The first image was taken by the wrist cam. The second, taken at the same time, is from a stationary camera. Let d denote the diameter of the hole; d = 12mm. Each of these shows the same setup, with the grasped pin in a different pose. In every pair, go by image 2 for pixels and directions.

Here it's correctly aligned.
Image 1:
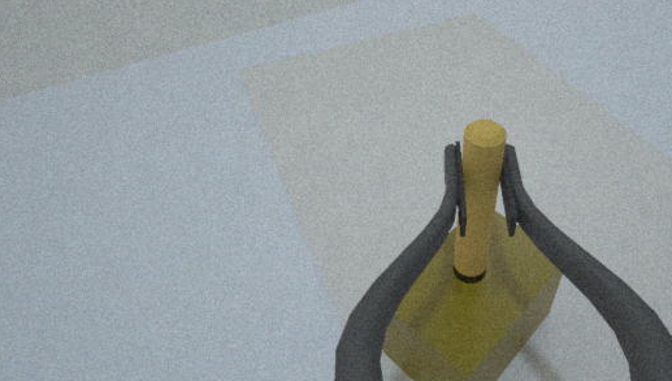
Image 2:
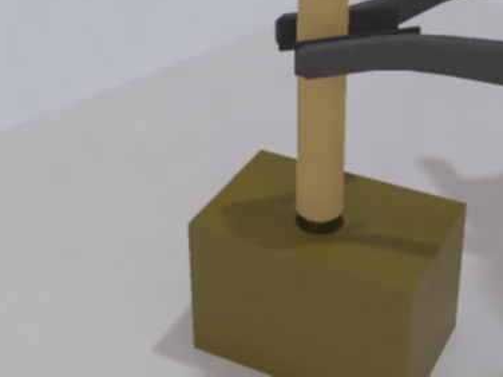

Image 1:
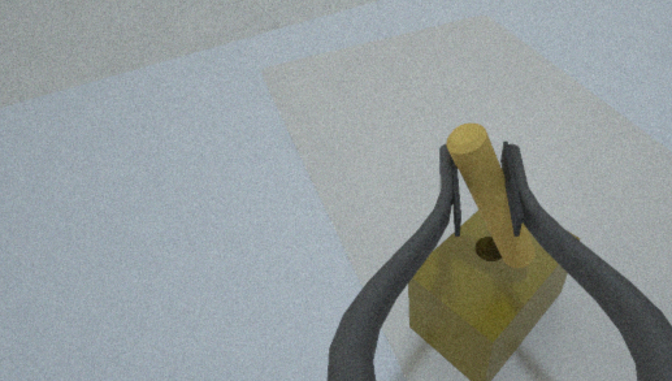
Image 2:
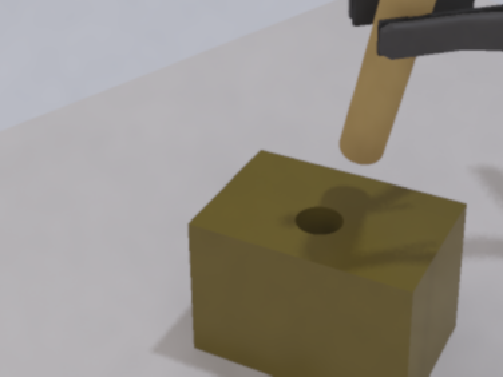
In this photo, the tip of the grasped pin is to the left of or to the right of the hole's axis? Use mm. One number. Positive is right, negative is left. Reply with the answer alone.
9.6
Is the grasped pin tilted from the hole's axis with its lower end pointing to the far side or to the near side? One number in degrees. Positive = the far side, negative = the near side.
20
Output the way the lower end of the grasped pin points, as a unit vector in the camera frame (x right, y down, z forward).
[-0.12, 0.68, 0.73]

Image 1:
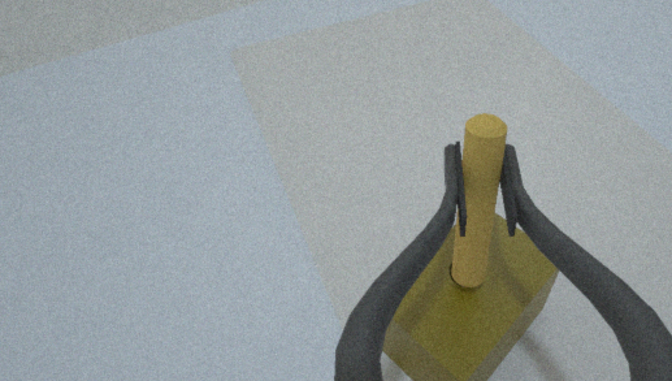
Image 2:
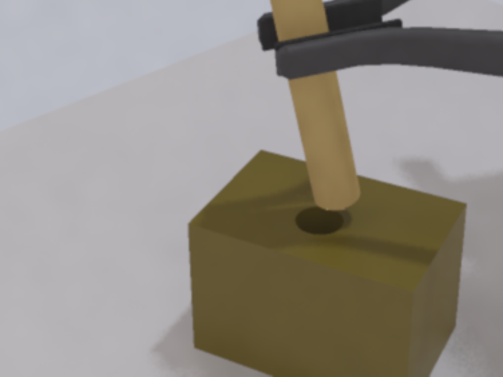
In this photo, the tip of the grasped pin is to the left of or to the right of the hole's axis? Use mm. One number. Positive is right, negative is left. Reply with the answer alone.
4.5
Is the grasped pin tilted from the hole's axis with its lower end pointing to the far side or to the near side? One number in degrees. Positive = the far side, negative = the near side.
3
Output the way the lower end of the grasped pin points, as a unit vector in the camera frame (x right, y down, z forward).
[0.21, 0.86, 0.47]
